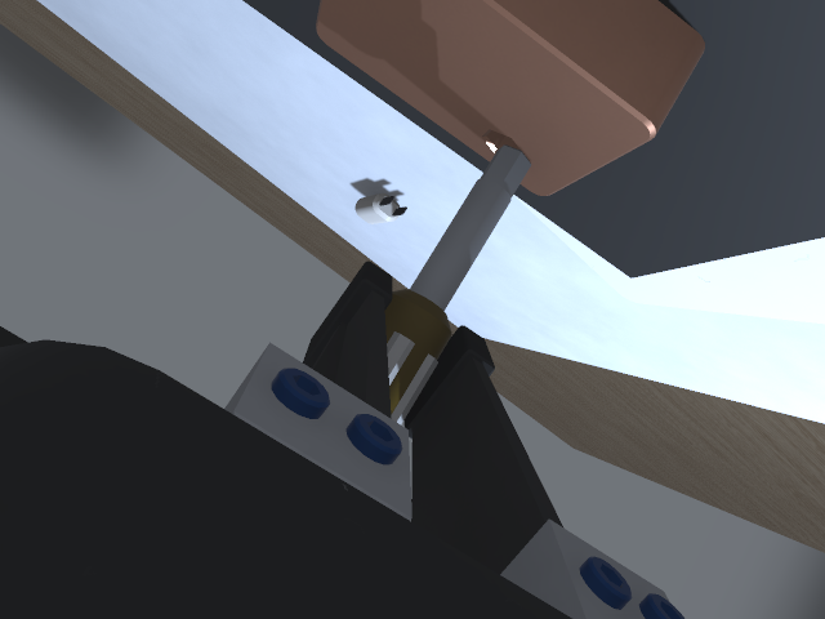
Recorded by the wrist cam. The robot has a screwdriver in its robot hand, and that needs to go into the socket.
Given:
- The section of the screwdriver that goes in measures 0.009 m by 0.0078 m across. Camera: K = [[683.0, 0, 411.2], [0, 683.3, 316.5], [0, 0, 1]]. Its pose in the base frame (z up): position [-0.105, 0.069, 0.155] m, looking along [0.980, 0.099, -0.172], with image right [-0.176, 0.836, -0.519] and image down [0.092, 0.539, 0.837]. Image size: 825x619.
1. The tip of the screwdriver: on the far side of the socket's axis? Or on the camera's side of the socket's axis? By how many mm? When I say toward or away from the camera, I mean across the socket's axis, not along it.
Far side, 0.7 mm
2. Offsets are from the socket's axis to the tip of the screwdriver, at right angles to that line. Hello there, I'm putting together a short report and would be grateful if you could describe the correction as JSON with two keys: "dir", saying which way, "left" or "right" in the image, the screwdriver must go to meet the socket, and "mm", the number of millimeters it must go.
{"dir": "left", "mm": 3.8}
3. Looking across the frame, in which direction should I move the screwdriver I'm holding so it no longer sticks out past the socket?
To the left.
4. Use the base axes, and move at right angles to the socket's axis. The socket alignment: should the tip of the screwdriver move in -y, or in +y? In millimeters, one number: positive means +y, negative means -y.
-3.8
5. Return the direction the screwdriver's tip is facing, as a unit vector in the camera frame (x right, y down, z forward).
[0.52, -0.84, 0.18]
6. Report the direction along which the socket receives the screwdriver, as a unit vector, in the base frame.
[0.00, 0.00, -1.00]
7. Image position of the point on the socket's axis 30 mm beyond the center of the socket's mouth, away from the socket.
[435, 253]
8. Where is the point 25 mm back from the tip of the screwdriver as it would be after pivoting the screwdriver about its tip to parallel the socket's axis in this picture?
[460, 245]
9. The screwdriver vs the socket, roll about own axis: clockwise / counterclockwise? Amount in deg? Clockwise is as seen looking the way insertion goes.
Counterclockwise, 1 degree
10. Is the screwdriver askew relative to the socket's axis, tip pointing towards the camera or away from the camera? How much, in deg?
0 degrees
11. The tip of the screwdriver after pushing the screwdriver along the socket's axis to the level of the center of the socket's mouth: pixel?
[515, 155]
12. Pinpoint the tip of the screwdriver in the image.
[515, 156]
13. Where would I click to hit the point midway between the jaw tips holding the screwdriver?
[398, 340]
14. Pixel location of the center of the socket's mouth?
[502, 145]
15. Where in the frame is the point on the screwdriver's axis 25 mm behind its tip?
[460, 245]
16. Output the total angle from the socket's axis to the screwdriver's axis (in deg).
0 degrees
